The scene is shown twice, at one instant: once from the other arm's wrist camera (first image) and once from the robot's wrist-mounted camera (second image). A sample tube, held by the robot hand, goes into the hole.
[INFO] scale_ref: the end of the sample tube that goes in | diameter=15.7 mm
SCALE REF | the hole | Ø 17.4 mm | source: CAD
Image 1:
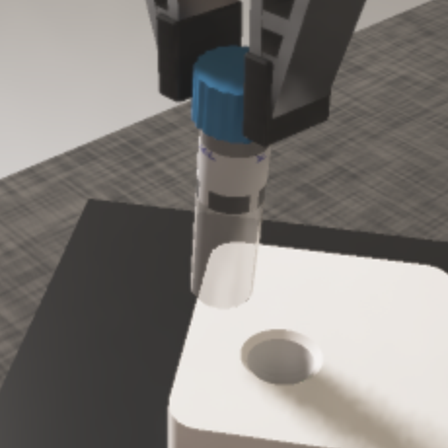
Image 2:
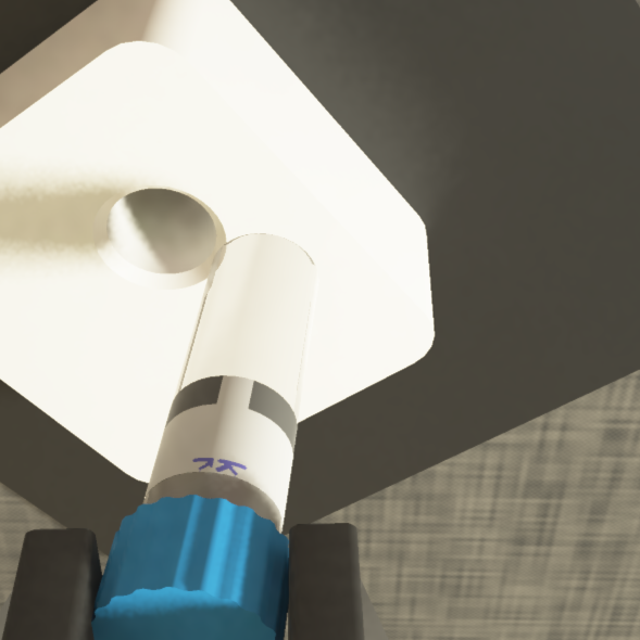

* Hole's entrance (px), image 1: (281, 356)
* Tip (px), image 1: (221, 289)
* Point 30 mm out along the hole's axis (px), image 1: (292, 260)
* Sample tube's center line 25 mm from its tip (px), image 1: (229, 208)
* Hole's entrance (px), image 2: (160, 239)
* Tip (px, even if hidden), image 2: (265, 272)
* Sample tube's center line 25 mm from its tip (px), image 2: (239, 395)
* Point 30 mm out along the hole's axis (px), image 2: (126, 376)
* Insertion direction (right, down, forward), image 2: [0.00, -0.61, 0.80]
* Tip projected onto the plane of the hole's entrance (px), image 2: (271, 217)
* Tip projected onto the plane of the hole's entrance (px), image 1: (219, 329)
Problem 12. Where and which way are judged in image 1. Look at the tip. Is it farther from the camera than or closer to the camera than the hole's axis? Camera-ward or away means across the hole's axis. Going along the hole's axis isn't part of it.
Farther
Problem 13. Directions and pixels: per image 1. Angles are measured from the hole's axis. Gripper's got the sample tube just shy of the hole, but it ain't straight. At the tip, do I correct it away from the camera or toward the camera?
Toward
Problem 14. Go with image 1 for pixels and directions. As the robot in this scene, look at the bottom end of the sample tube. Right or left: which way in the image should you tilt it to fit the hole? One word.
right
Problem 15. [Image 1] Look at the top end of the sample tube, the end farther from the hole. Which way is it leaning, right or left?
Right
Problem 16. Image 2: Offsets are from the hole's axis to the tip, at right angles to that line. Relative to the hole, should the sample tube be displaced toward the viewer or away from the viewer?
Away from the viewer
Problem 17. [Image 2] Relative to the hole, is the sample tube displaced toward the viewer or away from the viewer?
Toward the viewer
